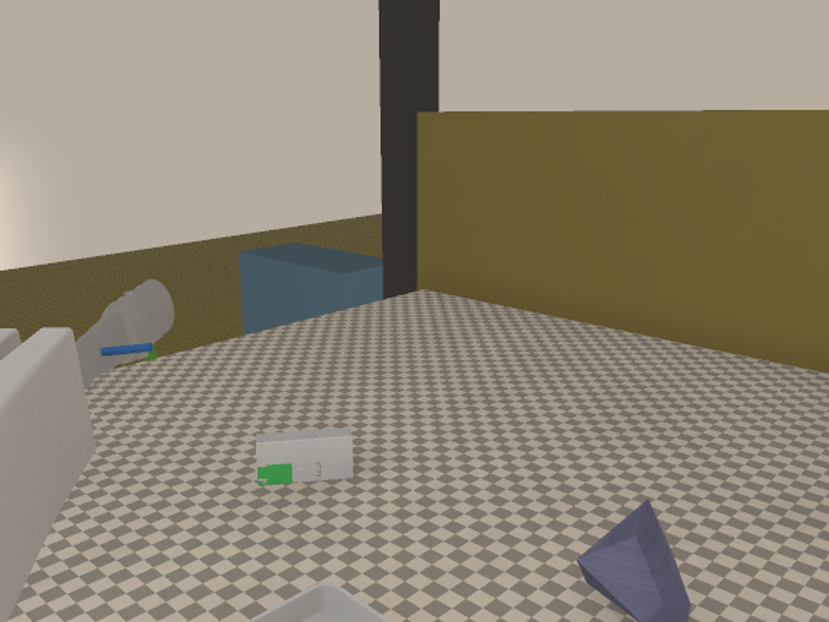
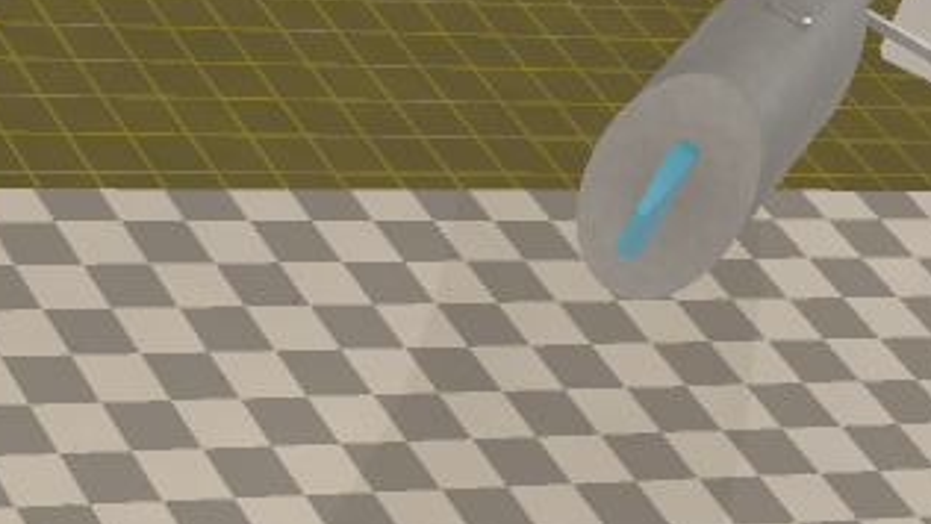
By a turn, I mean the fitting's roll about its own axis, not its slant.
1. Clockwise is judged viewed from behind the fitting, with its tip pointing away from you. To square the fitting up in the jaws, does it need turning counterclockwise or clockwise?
clockwise
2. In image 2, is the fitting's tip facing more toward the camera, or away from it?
toward
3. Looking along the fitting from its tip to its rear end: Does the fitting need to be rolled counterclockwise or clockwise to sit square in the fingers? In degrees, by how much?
counterclockwise, 5 deg
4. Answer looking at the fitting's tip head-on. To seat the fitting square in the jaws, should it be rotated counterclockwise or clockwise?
counterclockwise
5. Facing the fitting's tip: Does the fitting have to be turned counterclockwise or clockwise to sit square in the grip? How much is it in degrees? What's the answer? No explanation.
counterclockwise, 5 deg
